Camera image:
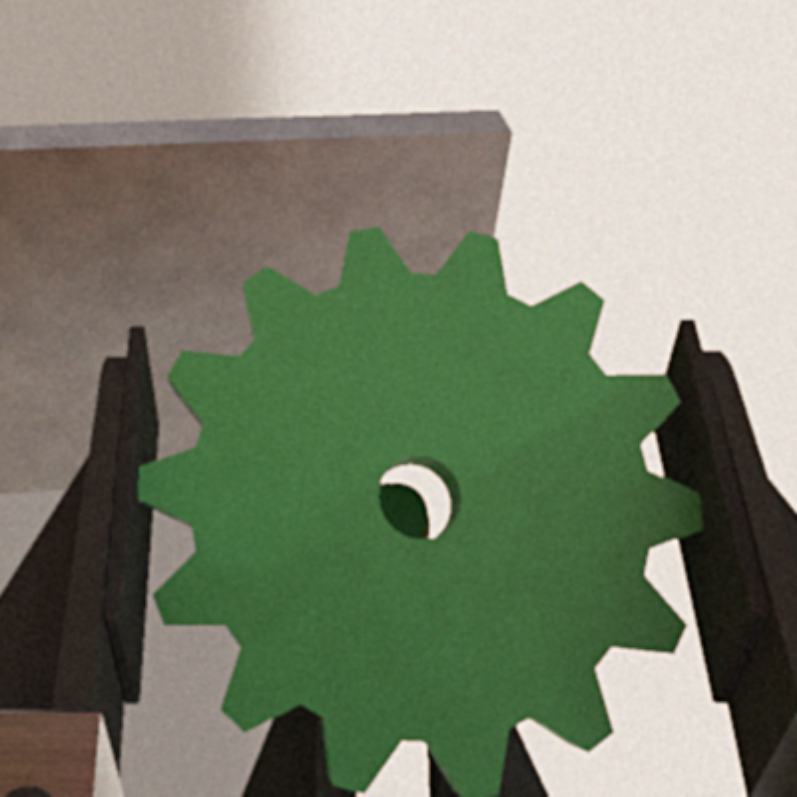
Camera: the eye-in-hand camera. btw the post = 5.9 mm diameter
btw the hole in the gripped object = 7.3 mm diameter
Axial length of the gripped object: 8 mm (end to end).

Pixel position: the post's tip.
(397, 513)

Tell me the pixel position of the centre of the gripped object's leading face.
(410, 504)

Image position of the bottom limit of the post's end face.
(398, 544)

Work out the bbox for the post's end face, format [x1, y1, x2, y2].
[367, 482, 428, 544]

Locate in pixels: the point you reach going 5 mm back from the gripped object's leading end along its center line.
(416, 500)

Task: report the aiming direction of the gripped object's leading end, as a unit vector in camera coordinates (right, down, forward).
[0.02, 0.28, 0.96]

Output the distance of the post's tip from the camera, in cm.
14.1 cm

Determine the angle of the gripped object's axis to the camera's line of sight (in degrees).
7 deg

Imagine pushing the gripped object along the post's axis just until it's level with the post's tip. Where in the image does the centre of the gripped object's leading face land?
(409, 506)

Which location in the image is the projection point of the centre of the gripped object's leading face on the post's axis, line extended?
(399, 511)

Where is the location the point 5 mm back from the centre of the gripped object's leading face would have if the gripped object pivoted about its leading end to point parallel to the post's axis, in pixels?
(414, 500)

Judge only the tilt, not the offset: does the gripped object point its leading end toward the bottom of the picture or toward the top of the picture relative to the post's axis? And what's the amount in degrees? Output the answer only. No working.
0 deg

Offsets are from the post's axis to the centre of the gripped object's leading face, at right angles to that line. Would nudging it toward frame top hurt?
Yes

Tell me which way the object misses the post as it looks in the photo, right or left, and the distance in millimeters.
Right, 1.1 millimeters

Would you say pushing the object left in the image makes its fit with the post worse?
No

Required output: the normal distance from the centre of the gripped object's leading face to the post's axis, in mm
1.3 mm
